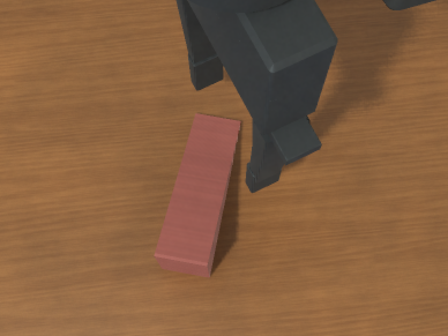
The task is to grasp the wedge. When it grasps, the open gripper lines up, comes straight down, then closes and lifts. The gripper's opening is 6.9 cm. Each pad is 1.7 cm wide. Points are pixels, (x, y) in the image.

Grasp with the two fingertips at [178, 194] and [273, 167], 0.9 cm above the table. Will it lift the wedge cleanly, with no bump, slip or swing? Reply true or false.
false
